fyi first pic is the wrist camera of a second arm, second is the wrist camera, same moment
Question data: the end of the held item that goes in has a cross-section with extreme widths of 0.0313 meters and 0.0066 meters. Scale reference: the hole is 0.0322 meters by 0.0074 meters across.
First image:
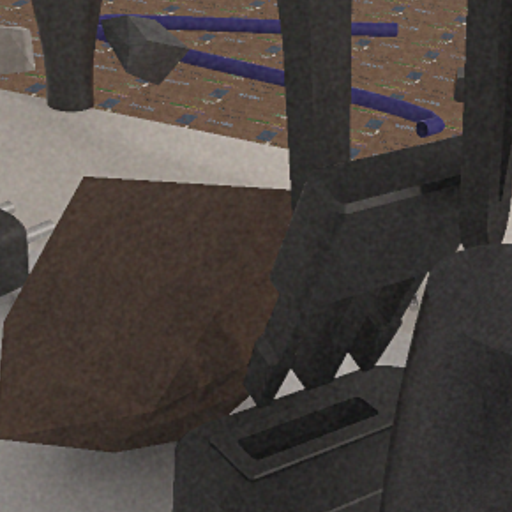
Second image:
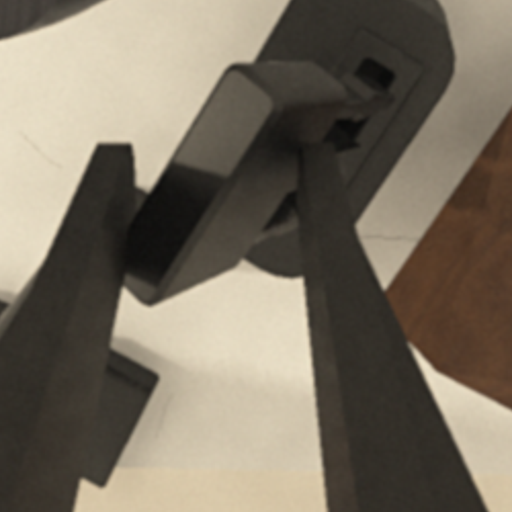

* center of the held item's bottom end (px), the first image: x=309, y=375
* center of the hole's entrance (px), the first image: x=309, y=426
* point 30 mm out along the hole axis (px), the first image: x=326, y=298
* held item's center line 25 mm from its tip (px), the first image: x=351, y=290
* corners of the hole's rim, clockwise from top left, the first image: x=234, y=441, x=358, y=395, x=381, y=413, x=255, y=461
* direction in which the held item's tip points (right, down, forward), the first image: [-0.23, 0.53, 0.81]
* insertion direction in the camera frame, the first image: [-0.06, 0.78, 0.62]
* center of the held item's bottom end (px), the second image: x=340, y=148
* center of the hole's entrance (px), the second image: x=339, y=131
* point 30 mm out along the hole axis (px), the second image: x=324, y=185
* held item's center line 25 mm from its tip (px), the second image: x=282, y=163
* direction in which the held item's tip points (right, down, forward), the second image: [0.46, 0.02, 0.89]
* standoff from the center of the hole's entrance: 13 mm
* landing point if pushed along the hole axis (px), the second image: x=345, y=128
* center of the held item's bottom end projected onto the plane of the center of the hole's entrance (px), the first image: x=303, y=426
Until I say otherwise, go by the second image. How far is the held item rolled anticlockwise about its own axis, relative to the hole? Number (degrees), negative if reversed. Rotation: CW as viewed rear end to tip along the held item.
-1
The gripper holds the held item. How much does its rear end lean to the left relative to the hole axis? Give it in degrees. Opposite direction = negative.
19
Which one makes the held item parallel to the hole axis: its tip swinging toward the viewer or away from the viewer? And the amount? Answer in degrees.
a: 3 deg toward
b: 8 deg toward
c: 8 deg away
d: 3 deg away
b
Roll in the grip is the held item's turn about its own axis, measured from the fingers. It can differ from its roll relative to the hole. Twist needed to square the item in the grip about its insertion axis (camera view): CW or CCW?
CCW
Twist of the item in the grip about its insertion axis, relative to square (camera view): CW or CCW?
CW
